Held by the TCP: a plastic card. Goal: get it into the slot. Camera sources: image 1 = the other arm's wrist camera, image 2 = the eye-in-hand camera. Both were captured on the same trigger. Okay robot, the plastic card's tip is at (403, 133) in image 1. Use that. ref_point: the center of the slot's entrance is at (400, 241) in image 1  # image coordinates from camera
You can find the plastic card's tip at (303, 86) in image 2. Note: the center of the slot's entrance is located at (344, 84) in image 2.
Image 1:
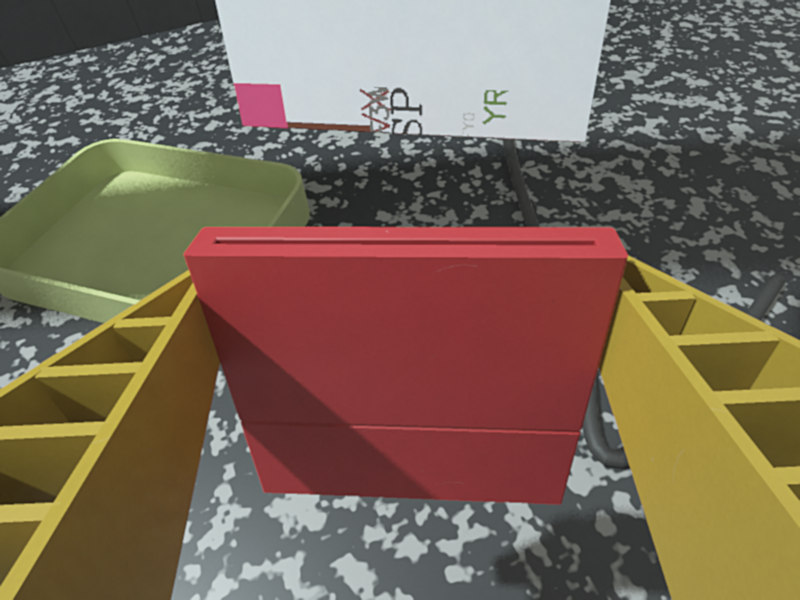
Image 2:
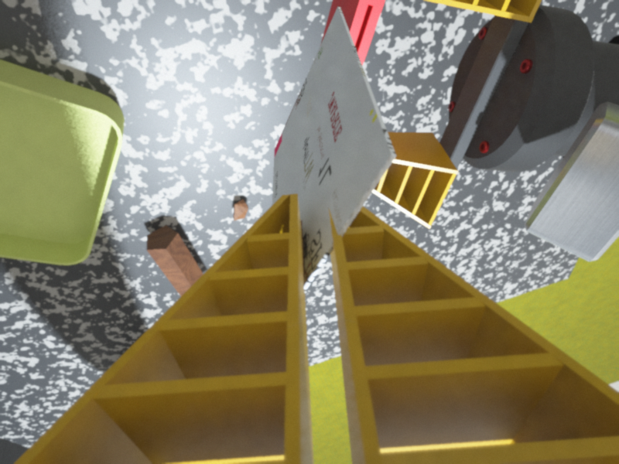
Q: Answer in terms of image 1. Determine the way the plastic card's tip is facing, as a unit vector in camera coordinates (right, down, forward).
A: [0.04, 0.79, 0.61]
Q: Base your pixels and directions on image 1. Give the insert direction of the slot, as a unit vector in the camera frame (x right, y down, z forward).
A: [0.04, 0.79, 0.61]
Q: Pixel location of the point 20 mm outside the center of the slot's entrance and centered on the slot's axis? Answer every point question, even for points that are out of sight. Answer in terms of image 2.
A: (350, 108)
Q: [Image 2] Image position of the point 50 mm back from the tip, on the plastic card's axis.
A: (309, 165)
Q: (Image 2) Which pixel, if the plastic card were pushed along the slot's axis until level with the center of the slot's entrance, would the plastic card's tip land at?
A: (302, 75)
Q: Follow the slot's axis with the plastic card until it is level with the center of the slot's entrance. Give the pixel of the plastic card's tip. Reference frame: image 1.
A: (404, 191)
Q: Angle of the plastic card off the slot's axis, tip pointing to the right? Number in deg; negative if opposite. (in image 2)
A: 0
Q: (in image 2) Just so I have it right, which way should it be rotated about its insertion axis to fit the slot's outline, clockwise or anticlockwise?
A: Anticlockwise
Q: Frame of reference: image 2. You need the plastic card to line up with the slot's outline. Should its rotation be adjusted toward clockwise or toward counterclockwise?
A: It should be adjusted toward counterclockwise.
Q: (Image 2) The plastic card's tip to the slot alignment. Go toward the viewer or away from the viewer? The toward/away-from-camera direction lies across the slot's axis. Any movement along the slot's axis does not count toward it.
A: away
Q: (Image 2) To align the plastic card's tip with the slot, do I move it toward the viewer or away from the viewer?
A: away
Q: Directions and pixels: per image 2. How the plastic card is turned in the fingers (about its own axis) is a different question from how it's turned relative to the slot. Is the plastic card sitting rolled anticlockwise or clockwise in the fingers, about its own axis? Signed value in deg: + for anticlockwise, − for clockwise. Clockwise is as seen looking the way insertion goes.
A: -28
